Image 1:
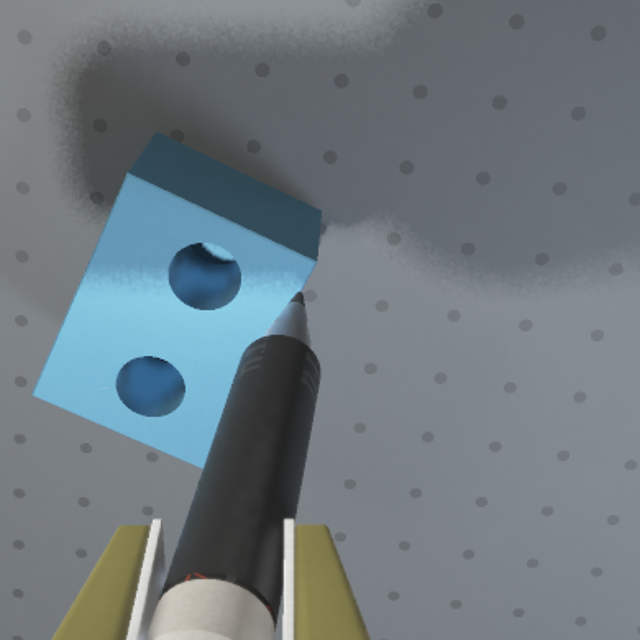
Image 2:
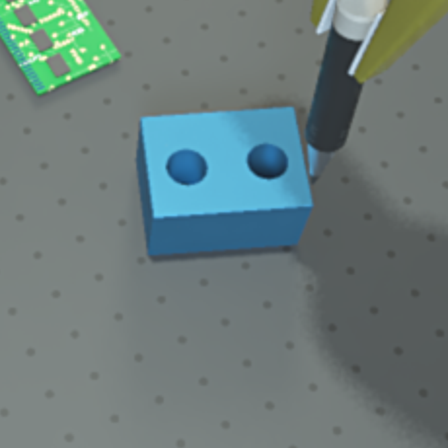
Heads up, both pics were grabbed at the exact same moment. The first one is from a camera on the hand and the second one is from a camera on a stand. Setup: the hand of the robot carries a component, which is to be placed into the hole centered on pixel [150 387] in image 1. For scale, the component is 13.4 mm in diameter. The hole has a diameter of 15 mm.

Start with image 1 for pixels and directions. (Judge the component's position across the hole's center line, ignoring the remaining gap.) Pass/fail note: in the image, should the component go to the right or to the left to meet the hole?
To the left

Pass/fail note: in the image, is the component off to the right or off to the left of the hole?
Off to the right

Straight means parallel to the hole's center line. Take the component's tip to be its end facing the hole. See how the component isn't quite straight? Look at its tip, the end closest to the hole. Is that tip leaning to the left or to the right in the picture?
Right

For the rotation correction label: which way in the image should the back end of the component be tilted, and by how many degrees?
Right, 3°

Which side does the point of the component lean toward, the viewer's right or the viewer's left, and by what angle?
The viewer's right, 3°

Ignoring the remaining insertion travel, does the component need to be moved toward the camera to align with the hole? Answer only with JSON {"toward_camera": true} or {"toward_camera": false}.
{"toward_camera": false}

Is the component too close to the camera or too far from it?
Too close

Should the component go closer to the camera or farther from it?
Farther

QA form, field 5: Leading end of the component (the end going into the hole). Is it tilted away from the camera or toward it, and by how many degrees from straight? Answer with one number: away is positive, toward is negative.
-2°

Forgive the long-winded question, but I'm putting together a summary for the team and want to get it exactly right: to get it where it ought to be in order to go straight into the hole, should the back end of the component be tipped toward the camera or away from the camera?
Toward

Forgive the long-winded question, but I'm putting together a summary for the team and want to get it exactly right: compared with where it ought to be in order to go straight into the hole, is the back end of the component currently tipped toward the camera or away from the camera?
Away
